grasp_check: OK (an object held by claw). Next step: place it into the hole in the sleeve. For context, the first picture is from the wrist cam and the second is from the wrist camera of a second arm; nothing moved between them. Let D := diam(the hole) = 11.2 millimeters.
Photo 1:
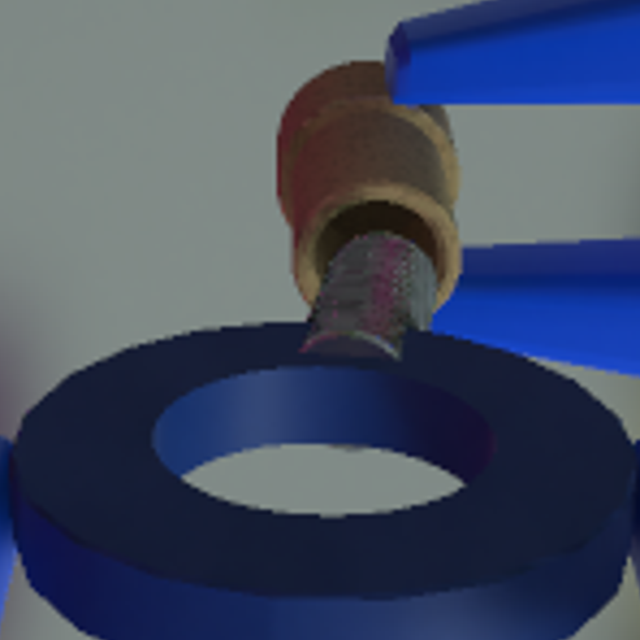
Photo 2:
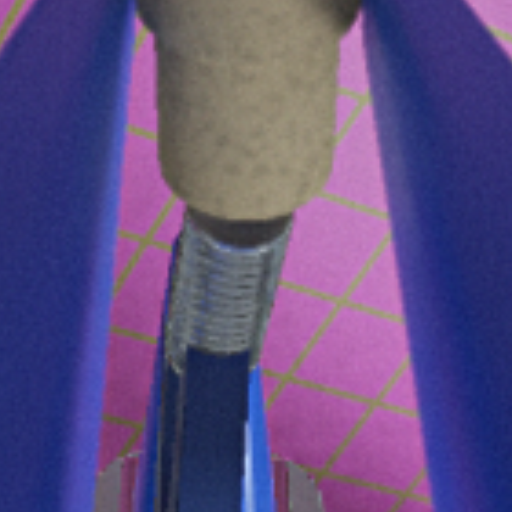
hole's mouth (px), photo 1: x=376, y=261
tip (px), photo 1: x=381, y=285
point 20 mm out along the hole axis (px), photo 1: x=388, y=373
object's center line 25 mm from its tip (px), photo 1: x=345, y=402
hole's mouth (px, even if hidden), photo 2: x=245, y=159
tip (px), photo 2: x=241, y=205
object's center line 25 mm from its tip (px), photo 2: x=210, y=354
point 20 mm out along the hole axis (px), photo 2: x=243, y=317
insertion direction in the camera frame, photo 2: [0.00, -0.85, -0.53]
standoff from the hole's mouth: 5.3 mm
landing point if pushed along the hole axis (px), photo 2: x=241, y=160
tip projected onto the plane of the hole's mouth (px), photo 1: x=378, y=258
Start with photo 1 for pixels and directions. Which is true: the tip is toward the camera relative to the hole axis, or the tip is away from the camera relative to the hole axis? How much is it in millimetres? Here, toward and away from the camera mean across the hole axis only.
toward, 0.3 mm
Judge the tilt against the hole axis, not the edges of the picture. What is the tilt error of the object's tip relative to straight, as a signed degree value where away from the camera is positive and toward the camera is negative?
+8°
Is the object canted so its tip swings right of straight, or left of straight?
Right
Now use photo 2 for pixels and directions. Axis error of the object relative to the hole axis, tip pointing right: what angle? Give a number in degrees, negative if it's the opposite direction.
7
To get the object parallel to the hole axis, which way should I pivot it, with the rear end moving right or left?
right
